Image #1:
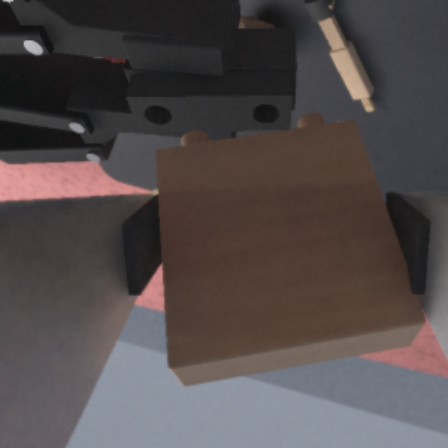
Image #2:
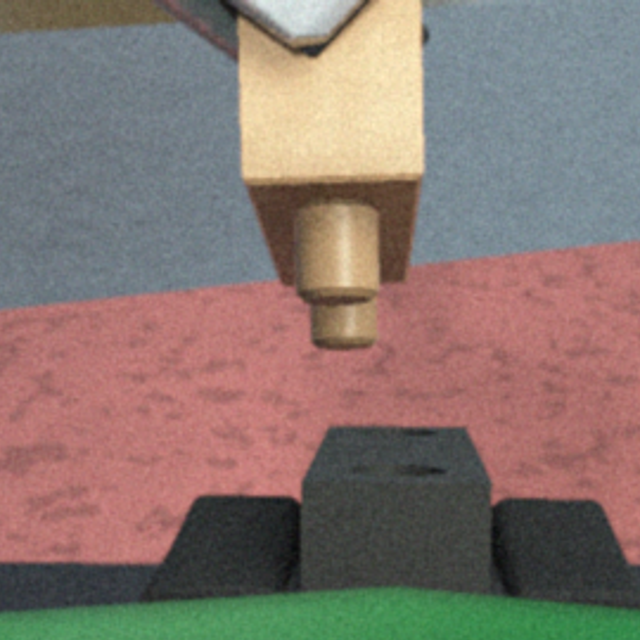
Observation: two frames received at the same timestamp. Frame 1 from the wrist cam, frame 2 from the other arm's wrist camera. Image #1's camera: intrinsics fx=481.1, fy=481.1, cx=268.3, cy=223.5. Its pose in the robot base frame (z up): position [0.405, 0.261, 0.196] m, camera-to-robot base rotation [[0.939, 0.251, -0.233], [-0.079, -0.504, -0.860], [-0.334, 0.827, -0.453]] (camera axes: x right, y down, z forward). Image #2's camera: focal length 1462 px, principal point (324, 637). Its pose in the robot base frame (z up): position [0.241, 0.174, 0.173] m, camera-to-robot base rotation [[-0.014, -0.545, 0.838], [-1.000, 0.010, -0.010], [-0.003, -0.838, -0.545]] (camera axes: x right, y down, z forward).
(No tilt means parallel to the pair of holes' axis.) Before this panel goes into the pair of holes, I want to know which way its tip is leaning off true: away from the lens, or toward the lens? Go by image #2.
Toward the lens
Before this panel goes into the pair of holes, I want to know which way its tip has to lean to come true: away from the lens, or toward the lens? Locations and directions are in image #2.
Away from the lens
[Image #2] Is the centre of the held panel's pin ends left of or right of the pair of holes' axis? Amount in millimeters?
left, 5.0 mm
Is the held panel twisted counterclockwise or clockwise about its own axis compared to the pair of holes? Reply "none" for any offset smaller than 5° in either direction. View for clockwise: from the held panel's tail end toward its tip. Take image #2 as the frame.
none
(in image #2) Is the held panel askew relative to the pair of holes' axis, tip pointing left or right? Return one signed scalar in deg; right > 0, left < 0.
+2
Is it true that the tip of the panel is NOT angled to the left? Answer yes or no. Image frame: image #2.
yes
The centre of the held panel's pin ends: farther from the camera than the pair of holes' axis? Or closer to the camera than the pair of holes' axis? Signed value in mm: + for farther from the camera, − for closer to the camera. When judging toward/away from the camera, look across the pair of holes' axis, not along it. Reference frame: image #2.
+11.5
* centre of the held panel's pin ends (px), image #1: (253, 129)
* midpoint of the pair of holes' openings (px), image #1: (211, 114)
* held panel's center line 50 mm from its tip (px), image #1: (291, 319)
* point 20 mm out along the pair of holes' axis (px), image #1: (207, 176)
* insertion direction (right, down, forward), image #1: [0.00, -0.87, 0.49]
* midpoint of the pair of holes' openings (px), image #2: (397, 449)
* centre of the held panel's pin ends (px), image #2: (341, 326)
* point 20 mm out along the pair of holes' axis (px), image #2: (401, 202)
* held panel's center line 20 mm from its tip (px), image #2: (336, 101)
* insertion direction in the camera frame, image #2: [0.00, 0.97, 0.23]
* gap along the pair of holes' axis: 9.8 mm
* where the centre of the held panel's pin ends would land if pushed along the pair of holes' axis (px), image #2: (340, 435)
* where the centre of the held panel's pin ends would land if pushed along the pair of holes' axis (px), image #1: (253, 100)
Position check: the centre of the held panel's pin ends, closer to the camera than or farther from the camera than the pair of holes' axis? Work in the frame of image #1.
closer
